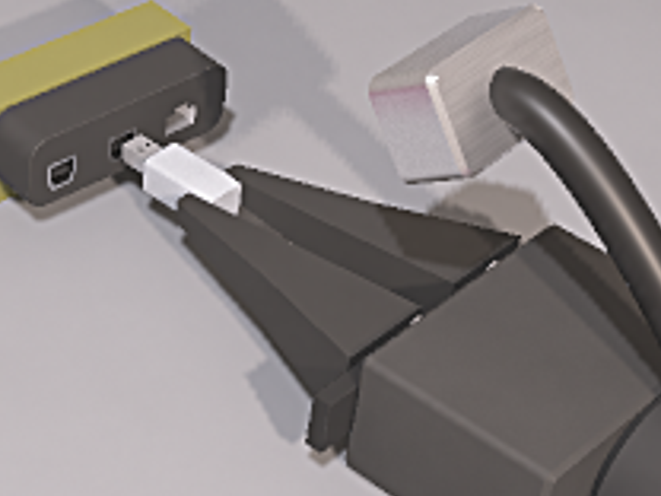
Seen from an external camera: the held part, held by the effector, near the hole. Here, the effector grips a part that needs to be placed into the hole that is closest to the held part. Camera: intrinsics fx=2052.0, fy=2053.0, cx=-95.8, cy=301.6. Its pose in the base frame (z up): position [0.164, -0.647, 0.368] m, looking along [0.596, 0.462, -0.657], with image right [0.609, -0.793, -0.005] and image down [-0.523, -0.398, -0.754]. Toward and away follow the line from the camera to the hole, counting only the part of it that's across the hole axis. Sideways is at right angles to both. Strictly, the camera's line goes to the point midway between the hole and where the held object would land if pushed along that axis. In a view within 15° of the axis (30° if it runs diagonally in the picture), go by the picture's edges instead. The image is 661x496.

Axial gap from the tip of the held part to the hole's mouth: 2.1 mm
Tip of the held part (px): (130, 148)

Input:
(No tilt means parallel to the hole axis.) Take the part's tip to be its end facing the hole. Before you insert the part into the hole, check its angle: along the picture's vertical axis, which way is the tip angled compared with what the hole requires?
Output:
Down

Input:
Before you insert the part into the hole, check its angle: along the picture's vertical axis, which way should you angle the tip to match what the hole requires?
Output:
Up

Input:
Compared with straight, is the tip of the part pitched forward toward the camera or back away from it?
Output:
The tip is pitched forward toward the camera.

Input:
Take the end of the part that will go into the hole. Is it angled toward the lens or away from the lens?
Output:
Toward the lens
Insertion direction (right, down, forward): [-0.57, -0.54, 0.62]

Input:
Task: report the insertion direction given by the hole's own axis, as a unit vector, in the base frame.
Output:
[0.30, 0.95, 0.00]

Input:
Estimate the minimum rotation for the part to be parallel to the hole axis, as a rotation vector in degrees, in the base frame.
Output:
[0, 0, -7]

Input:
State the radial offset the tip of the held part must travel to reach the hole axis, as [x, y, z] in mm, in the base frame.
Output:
[-1.6, 0.5, 0.3]
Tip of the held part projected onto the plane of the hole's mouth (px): (126, 145)
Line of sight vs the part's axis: 58.4 degrees
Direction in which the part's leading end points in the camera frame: [-0.66, -0.49, 0.56]

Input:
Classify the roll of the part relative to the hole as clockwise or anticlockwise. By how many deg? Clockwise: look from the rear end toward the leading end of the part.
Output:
Hard to tell from this view: somewhere between 39.0 degrees clockwise and 10.0 degrees anticlockwise. I'd look again from closer, or from another side.
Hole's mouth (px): (122, 146)
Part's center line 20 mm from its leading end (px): (177, 177)
